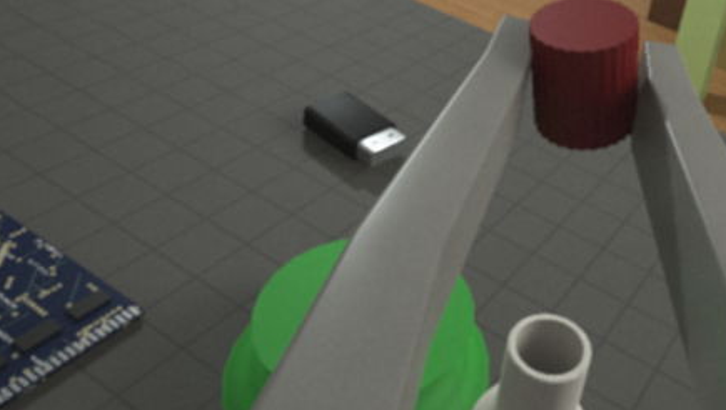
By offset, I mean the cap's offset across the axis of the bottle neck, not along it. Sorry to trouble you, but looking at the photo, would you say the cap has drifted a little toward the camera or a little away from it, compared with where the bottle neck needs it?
away
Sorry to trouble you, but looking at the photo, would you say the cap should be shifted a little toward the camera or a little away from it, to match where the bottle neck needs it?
toward
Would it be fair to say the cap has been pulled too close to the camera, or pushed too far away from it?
pushed
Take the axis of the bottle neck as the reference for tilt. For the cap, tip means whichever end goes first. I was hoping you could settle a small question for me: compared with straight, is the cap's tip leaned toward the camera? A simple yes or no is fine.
No
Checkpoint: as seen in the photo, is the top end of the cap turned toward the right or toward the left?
left
